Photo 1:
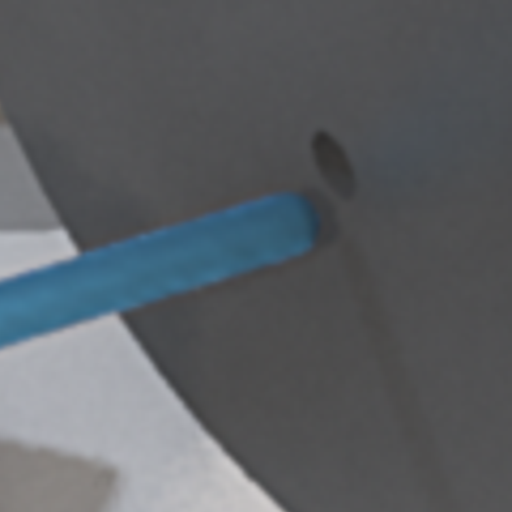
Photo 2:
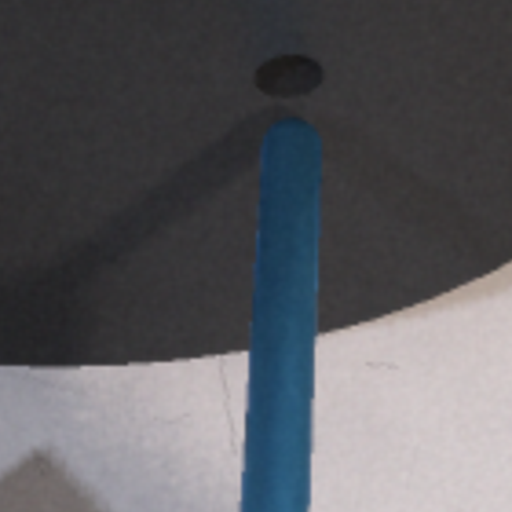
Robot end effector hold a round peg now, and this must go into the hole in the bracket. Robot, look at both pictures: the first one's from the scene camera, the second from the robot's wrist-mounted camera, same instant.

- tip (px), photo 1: [315, 215]
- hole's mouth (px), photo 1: [333, 165]
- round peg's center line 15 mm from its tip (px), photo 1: [127, 274]
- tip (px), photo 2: [293, 125]
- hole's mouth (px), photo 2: [288, 76]
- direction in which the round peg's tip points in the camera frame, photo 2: [0.03, -0.80, 0.59]
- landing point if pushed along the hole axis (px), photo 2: [291, 107]
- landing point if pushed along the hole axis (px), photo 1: [334, 206]

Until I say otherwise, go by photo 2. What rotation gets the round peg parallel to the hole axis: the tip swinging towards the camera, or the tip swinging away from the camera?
towards

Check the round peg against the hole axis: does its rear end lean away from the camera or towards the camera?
towards

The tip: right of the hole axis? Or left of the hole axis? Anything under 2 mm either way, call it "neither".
neither

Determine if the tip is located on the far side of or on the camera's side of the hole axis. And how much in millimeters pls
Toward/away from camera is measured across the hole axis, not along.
4 mm to the far side

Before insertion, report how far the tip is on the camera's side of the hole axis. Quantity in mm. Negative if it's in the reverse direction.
-4

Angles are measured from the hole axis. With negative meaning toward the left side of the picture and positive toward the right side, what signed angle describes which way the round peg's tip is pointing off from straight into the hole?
+6°

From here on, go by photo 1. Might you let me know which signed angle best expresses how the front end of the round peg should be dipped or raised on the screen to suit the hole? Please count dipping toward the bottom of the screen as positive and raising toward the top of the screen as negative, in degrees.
-8°

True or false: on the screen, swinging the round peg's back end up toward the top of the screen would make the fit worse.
True
